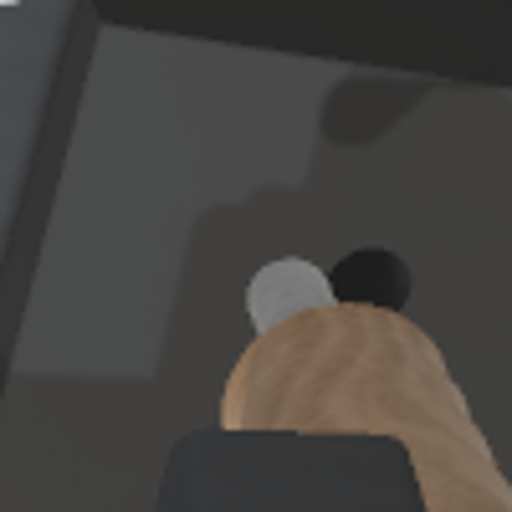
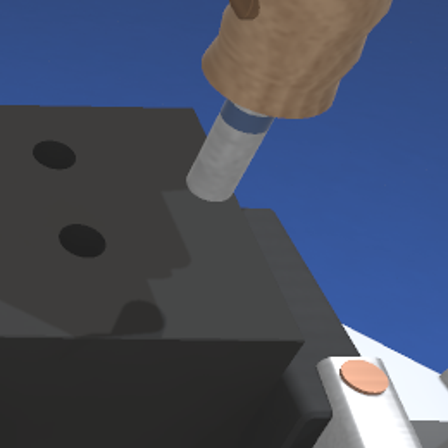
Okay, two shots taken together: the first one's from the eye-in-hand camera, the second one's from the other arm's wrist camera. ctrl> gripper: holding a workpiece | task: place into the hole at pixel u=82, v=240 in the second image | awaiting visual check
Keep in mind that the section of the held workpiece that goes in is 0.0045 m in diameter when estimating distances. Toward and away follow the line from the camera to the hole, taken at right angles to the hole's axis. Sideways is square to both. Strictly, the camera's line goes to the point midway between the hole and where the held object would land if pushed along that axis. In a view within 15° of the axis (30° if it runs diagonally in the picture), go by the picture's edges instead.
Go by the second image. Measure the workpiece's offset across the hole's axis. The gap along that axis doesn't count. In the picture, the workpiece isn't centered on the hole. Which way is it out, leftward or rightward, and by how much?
Rightward, 9.2 mm
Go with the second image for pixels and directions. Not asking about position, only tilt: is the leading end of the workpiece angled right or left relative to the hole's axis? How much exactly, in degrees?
left, 1°
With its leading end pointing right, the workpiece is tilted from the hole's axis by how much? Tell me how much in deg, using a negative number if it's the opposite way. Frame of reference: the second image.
-1
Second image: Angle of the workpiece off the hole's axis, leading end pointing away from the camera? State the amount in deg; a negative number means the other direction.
-1
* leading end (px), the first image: [287, 294]
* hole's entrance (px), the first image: [368, 287]
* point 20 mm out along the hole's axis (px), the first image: [452, 438]
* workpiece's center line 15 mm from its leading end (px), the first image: [339, 413]
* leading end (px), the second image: [208, 186]
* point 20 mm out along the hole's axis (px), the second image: [138, 101]
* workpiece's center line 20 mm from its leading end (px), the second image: [296, 22]
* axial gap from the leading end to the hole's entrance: 12.1 mm
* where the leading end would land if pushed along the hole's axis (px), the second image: [168, 266]
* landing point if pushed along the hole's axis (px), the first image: [245, 210]
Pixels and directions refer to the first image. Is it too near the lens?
Yes
